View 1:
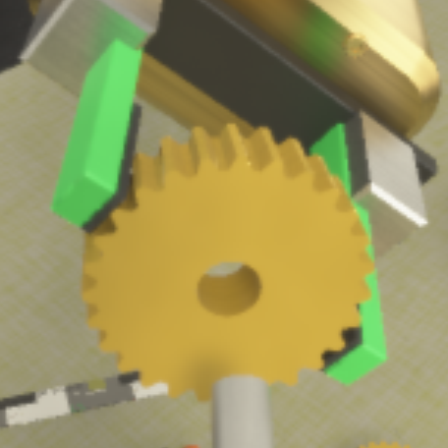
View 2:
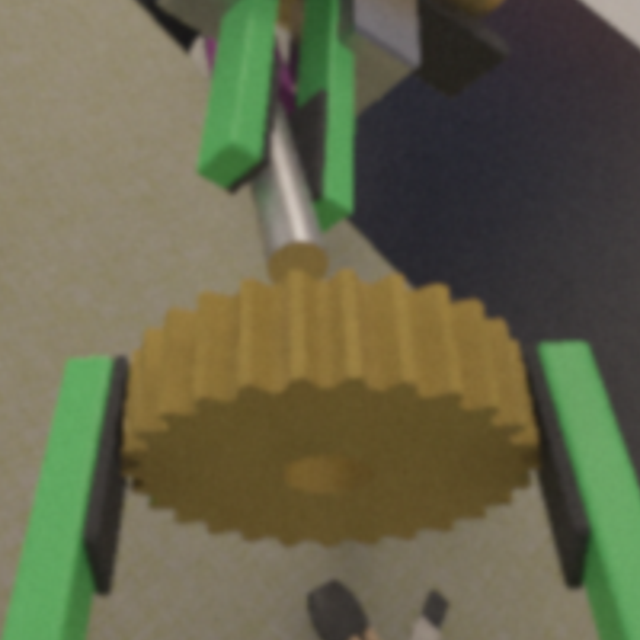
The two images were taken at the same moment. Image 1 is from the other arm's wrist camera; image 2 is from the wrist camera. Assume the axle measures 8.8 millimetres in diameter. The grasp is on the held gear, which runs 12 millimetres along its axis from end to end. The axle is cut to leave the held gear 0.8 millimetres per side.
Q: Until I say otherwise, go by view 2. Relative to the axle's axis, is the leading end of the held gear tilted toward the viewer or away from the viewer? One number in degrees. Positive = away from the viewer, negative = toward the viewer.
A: -18

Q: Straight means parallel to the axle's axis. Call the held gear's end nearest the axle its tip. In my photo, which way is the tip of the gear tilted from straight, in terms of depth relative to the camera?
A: Toward the camera

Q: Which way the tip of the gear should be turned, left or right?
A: It should be turned to the left.

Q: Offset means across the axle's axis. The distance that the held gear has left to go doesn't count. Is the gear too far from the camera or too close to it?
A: Too far from the camera, by 2 mm.

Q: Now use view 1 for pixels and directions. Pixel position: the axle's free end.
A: (240, 390)

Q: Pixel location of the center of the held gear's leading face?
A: (229, 289)

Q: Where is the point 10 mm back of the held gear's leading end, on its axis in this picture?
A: (221, 256)

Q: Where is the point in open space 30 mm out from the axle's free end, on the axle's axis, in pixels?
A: (232, 230)

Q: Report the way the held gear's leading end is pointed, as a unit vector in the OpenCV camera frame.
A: [0.08, 0.49, -0.87]

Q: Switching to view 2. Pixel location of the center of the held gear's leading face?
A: (323, 375)

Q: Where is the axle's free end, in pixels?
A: (298, 266)

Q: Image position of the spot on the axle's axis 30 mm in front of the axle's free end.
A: (341, 434)

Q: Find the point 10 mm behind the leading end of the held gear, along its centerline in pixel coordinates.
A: (327, 457)

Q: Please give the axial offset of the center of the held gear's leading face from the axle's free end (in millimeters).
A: 19

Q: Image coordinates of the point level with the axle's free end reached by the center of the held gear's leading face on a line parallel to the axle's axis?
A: (298, 276)

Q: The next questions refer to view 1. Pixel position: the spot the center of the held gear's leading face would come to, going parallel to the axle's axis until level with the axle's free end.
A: (233, 395)

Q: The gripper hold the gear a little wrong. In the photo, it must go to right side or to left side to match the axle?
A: Right side
